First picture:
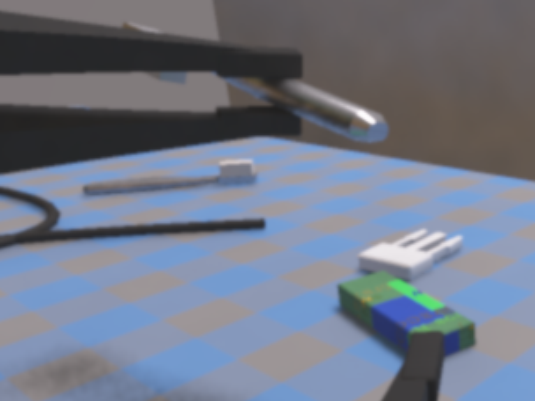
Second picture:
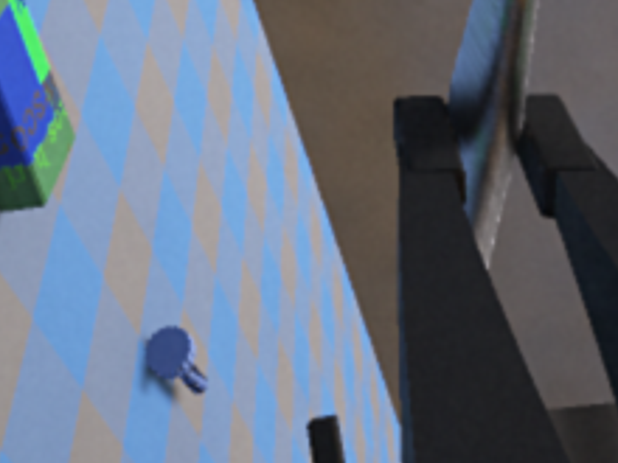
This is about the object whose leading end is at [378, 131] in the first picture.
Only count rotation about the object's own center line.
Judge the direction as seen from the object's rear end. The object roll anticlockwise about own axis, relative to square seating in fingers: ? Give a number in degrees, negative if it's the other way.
+15

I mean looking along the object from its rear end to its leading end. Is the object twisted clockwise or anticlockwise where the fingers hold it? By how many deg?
anticlockwise, 15°

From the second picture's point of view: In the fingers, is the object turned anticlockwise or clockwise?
anticlockwise

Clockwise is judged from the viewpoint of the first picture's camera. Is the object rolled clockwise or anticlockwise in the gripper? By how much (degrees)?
clockwise, 15°
